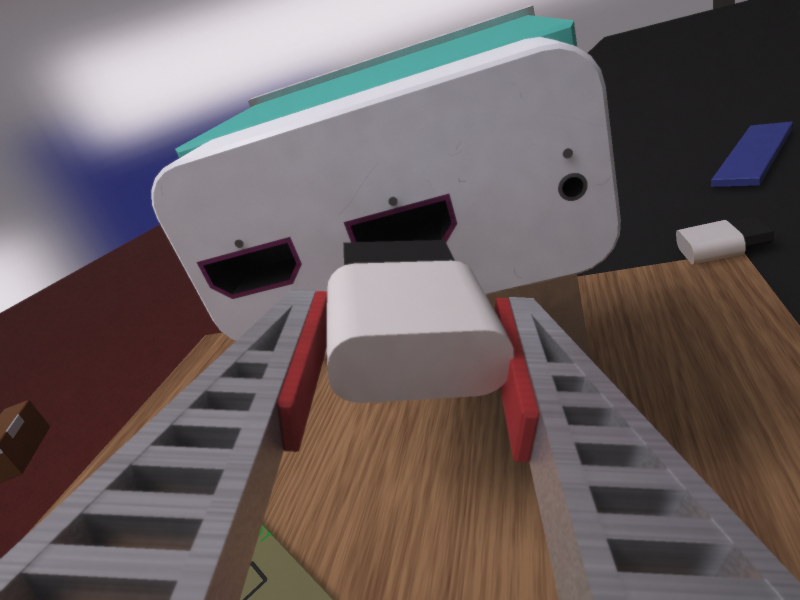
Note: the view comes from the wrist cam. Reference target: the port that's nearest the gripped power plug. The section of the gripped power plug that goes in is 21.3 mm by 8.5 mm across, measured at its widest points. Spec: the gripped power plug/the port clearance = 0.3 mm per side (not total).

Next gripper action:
Swing the gripped power plug's tail end 10.1° to the left and 2.1° away from the viewer, pivoting on its leading end. Turn it 18.1° anticlockwise, as seen from its tail end. Shift the gripped power plug 0.9 mm to the right and 3.3 mm toward the viewer. Then slide it straight in.
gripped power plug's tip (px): [394, 259]
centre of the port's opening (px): [402, 231]
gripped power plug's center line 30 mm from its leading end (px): [413, 334]
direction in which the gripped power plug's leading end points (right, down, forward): [-0.12, -0.48, 0.87]
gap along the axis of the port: 8.0 mm
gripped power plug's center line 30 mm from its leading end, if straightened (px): [380, 336]
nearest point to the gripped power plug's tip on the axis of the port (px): [400, 245]
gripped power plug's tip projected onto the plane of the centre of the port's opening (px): [396, 244]
